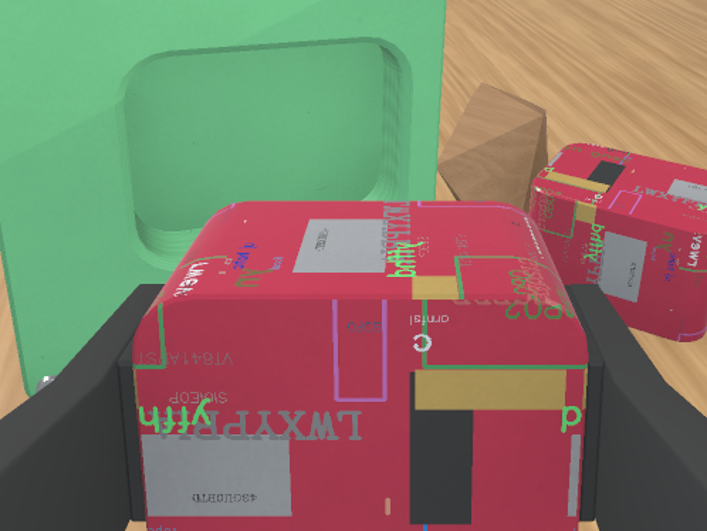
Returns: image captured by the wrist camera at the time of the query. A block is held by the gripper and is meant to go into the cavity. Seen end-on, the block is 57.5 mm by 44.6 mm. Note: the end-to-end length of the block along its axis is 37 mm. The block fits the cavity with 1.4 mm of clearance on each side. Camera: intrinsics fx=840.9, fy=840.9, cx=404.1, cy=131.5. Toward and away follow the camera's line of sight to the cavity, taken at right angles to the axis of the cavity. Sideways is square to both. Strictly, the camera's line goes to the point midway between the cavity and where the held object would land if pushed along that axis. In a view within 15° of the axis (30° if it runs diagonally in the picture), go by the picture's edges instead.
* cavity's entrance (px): [274, 155]
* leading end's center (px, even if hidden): [372, 323]
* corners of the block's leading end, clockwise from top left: [200, 203], [541, 203], [531, 436], [214, 436]
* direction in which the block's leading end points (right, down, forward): [0.00, -0.24, 0.97]
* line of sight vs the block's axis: 27°
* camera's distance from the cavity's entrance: 18.6 cm
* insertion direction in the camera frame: [-0.35, -0.38, 0.86]
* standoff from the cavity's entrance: 52.4 mm
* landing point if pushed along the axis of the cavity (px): [297, 191]
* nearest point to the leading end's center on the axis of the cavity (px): [344, 282]
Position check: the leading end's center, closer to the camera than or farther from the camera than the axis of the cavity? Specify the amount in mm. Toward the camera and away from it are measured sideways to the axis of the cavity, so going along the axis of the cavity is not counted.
10.7 mm farther
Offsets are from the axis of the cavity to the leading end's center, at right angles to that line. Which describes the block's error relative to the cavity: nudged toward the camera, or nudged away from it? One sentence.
It's nudged away from the camera.
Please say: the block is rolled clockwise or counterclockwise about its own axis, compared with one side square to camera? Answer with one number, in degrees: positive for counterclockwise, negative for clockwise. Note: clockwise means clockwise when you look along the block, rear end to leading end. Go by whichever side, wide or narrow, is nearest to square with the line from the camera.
5
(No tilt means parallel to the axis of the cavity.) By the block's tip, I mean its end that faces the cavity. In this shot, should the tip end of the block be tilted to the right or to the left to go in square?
It should be tilted to the left.
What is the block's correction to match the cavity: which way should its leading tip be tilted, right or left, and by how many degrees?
Left, 15 degrees
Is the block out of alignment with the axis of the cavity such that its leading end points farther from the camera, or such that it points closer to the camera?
farther
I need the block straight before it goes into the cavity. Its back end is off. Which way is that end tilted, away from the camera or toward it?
Toward the camera.
